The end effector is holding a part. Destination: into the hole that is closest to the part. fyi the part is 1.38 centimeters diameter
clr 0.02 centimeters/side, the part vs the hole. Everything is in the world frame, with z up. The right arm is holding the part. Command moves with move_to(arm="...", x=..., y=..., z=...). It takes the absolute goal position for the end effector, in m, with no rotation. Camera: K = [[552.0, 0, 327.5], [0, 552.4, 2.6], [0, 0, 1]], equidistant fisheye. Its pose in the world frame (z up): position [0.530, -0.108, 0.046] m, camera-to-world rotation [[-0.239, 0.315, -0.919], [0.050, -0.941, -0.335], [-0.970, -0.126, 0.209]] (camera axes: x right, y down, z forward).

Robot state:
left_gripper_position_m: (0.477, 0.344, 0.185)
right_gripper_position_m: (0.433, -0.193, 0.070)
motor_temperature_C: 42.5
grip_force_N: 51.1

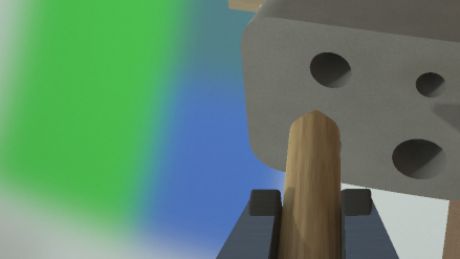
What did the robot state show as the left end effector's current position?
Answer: (0.477, 0.344, 0.185)
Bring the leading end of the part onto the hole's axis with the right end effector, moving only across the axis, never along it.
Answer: move_to(arm="right", x=0.433, y=-0.195, z=0.072)
